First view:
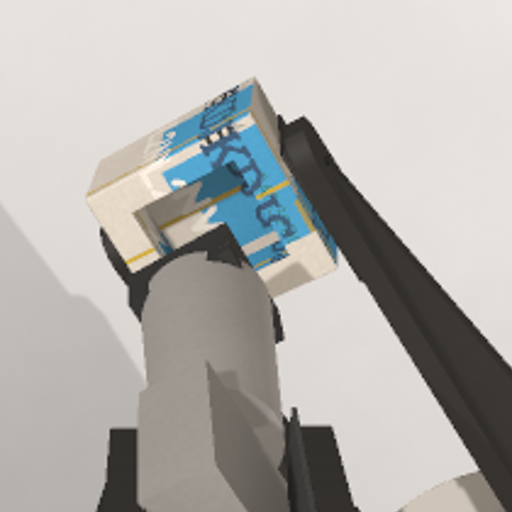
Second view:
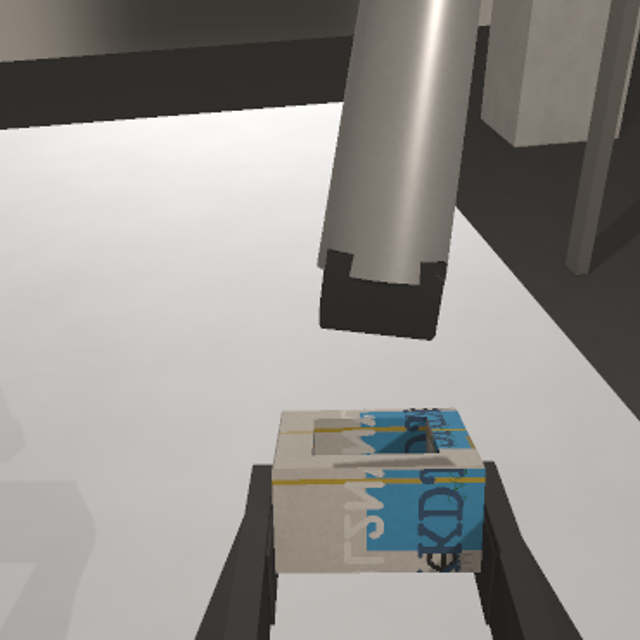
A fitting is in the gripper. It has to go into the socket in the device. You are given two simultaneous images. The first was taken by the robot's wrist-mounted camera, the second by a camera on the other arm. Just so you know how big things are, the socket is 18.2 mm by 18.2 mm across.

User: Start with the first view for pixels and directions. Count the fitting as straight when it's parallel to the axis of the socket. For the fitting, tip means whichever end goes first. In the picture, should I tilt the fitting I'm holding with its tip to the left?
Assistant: No
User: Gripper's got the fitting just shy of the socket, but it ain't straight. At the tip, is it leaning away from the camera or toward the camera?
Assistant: Away
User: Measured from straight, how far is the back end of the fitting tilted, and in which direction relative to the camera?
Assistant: 5°, toward the camera
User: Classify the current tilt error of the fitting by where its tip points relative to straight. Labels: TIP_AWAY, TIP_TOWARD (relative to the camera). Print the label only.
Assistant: TIP_AWAY
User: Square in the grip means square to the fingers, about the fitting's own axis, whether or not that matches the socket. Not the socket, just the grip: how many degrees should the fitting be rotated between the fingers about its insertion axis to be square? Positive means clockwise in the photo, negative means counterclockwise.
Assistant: 30°
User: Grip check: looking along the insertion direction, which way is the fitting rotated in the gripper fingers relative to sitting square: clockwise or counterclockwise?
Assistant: Counterclockwise
